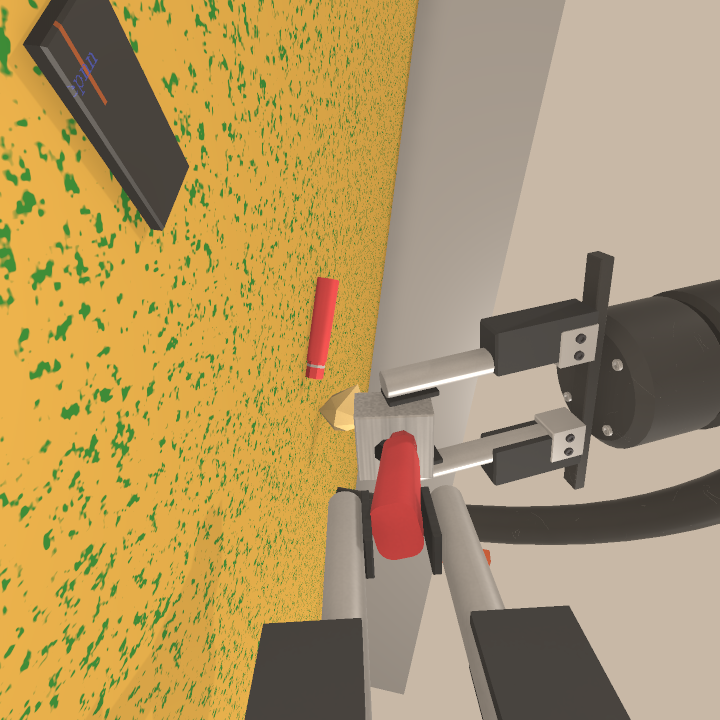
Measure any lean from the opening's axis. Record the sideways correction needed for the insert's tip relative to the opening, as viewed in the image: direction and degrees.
Left, 4°
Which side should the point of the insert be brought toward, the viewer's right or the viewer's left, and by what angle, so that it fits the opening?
The viewer's left, 4°
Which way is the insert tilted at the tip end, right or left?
Right
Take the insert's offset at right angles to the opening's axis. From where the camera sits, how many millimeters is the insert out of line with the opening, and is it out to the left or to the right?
5 mm, to the right
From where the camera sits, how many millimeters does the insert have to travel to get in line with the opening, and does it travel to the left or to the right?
5 mm, to the left
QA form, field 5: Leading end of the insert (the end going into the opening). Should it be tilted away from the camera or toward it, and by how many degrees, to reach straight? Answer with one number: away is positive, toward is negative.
-17°
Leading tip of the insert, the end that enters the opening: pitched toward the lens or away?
Away
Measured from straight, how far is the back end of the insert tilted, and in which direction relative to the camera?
17°, toward the camera
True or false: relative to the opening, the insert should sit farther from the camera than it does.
True
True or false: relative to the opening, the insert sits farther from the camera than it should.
False
